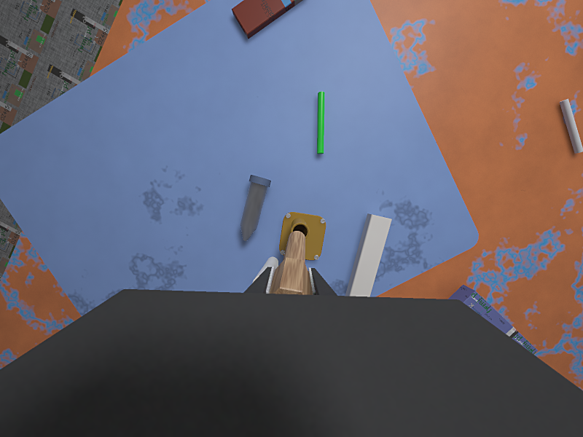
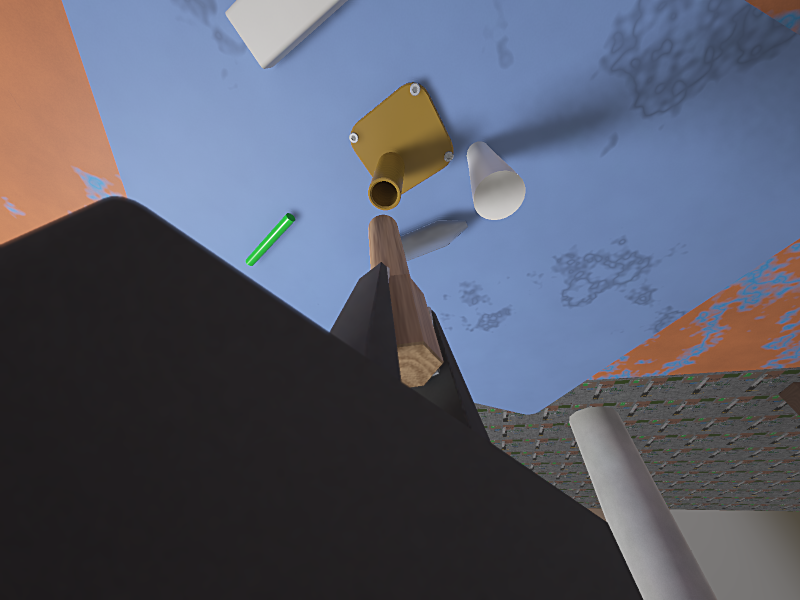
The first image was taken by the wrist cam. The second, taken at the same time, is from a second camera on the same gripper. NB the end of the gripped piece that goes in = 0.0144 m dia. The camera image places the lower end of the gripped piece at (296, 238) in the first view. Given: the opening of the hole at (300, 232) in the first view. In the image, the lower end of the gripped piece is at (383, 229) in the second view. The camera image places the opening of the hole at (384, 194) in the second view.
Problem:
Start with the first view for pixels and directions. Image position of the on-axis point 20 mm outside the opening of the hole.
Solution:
(300, 235)

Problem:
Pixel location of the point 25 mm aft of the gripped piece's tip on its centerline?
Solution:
(295, 251)

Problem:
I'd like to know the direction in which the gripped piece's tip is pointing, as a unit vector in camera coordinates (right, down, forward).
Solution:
[0.07, -0.27, 0.96]

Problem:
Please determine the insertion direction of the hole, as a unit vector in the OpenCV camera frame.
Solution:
[0.01, -0.11, 0.99]

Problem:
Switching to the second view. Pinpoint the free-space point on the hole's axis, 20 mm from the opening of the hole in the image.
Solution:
(380, 210)

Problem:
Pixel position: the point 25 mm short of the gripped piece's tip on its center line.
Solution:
(387, 254)

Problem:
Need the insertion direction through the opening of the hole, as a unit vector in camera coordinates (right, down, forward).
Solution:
[0.06, -0.68, 0.73]

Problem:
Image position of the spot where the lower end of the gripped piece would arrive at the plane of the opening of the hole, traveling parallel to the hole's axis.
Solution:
(389, 199)

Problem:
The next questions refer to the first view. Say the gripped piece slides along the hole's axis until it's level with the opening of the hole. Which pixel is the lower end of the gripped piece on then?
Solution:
(296, 232)

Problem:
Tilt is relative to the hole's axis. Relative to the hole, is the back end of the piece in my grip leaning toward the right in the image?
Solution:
No

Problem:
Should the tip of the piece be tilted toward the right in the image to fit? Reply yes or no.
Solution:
no

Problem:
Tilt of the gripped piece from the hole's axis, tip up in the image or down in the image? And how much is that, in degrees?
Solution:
10° up

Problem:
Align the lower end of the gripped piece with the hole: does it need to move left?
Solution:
No

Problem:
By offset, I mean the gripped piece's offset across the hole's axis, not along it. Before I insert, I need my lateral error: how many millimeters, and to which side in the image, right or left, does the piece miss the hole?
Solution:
4 mm, left

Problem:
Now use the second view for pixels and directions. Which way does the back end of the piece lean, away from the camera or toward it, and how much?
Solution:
Toward the camera, 6 degrees.

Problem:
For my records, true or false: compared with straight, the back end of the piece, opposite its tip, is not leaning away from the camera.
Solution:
True
